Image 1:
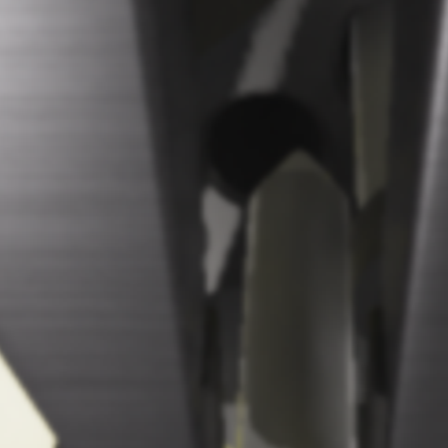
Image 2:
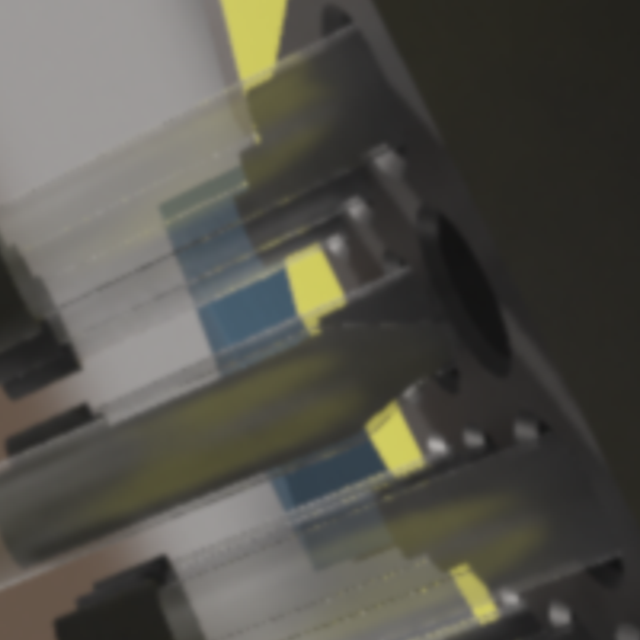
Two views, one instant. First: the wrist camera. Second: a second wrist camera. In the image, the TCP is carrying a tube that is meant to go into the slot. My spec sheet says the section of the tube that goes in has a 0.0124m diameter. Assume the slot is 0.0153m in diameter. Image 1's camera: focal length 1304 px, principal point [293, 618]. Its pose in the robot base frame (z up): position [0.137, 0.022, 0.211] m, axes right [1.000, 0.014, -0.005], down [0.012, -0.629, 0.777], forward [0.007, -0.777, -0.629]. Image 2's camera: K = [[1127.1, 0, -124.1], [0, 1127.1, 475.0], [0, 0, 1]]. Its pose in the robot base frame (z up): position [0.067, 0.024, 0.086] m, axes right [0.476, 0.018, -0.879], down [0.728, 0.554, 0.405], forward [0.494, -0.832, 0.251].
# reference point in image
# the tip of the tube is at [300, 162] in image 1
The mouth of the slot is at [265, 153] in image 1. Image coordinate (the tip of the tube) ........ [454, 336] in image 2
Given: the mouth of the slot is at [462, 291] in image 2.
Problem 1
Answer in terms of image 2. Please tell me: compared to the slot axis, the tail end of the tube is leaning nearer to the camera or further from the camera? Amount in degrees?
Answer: 0°

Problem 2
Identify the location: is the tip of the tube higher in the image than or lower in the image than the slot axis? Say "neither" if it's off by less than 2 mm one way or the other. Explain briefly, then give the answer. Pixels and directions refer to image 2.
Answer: Tip at [454, 336], slot at [462, 291]
Gap along the axis ≈ 1.7 mm
Pushed straight in, it lands at [471, 328]
Its miss has a component of 37.8 px toward the bottom of the picture
Scale that way ≈ 10.57 px/mm
Offset = 37.8 / 10.57 = 3.6 mm
=> lower

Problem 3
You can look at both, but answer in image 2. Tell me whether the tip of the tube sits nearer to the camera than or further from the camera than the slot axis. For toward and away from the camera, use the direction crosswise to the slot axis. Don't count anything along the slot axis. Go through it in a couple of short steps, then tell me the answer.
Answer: Image 2: tip at [454, 336], slot at [462, 291]
Image 1: tip at [300, 162], slot at [265, 153]
Let g be the gap along the axis, d the offset away from image 2's camera, and s the offset downward in image 2
s ≈ 3.6 mm
In image 2 it looks 2.3 mm out along the axis: 0.97 g + 0.24 d = 2.3
In image 1 it looks 4.5 mm across the axis (right is positive): 0.6 d + 0.8 s = 4.5
Solving: g = 1.7 mm, d = 2.7 mm
=> further

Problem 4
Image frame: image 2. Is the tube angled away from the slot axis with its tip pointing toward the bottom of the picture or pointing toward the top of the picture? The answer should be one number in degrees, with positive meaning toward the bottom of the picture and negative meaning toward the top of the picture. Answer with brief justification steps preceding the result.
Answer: Tip at [454, 336]
30 mm back along its center line: [159, 459]
If it were straight, that would be at [160, 462]
The difference has a component of 3.7 px toward the top of the picture
At about 9.73 px/mm, that's 3.7 / 9.73 = 0.4 mm
Its tail end leans asin(0.4 / 30) = 1° that way, so its tip points toward the bottom of the picture
=> 1
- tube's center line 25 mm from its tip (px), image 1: [298, 283]
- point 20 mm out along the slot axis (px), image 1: [262, 245]
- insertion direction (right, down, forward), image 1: [0.00, -0.78, 0.63]
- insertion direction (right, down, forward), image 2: [0.88, -0.40, -0.25]
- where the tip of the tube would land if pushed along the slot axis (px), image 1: [300, 155]

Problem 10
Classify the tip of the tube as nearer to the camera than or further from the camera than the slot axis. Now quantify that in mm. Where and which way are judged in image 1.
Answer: further, 0.1 mm
